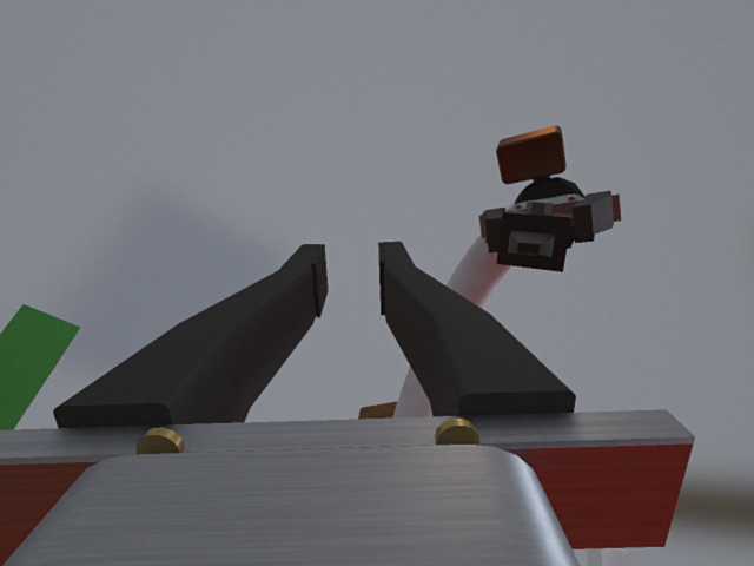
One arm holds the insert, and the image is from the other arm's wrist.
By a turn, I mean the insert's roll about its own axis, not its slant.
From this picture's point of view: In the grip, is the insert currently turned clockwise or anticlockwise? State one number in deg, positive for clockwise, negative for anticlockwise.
13.3
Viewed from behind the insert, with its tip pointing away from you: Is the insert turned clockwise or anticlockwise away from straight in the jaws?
anticlockwise
